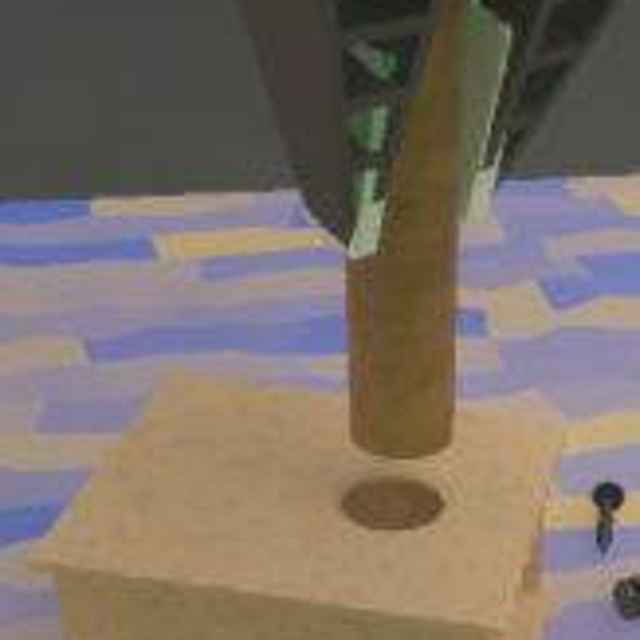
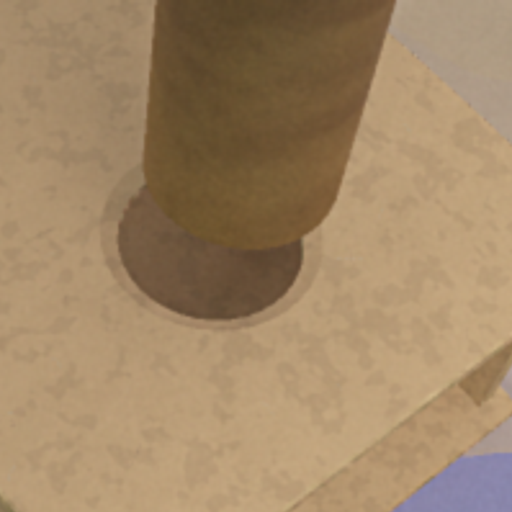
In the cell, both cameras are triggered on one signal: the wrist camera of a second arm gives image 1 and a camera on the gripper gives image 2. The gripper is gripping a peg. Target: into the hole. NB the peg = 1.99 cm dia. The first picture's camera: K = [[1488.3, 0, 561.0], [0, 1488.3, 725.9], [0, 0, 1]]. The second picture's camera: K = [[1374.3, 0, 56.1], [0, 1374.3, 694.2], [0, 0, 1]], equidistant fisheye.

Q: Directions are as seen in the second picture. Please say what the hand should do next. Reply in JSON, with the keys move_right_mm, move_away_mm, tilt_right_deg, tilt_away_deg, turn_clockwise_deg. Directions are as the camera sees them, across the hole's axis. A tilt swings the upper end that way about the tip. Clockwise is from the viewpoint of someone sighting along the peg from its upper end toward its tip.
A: {"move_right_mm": -1.9, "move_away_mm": 0.7, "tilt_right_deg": 0, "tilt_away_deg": 0, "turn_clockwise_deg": 0}
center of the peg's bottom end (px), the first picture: [402, 433]
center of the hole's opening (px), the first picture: [392, 497]
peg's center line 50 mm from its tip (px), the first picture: [401, 172]
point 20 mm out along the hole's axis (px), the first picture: [391, 406]
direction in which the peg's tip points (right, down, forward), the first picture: [-0.07, 0.76, 0.65]
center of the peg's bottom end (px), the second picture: [242, 166]
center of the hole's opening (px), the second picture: [212, 233]
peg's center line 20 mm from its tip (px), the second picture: [266, 38]
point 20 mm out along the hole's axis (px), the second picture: [230, 123]
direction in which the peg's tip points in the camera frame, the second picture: [0.01, 0.24, 0.97]
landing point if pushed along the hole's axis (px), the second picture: [228, 241]
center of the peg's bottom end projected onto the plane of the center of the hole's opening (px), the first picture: [402, 496]
